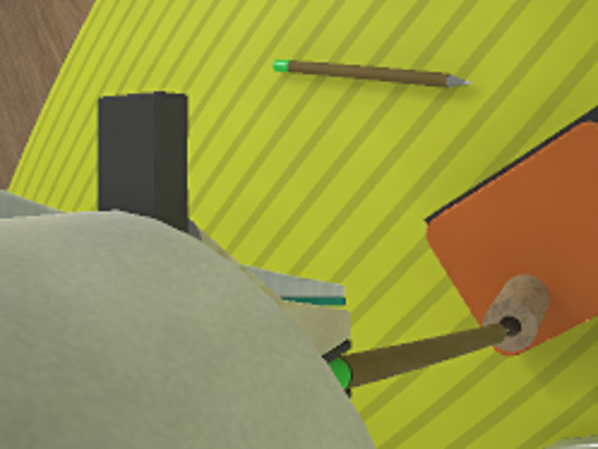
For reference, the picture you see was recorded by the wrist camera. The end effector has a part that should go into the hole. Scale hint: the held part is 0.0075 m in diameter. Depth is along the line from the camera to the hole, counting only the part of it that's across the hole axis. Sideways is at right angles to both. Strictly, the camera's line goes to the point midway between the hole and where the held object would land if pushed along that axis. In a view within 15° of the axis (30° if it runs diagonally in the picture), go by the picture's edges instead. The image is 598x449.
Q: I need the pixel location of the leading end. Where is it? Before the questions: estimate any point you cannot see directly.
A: (506, 330)

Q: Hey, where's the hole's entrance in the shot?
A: (509, 326)

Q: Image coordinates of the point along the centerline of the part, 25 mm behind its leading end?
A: (485, 336)

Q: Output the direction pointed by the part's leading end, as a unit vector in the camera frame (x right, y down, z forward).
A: [0.53, 0.18, 0.83]

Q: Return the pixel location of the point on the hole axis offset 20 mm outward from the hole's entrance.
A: (497, 348)

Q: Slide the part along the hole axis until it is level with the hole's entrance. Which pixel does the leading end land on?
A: (508, 327)

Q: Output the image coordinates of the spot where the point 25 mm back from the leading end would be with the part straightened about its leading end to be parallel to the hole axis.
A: (490, 358)

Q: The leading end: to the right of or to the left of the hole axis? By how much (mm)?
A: 0.3 mm left

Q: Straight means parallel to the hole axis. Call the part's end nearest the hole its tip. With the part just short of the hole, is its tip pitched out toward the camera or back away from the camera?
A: Back away from the camera

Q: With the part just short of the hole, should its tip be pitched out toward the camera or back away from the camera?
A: Out toward the camera

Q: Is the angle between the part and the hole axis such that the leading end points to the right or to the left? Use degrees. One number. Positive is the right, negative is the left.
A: 13

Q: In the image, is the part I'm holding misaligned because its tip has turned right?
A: Yes
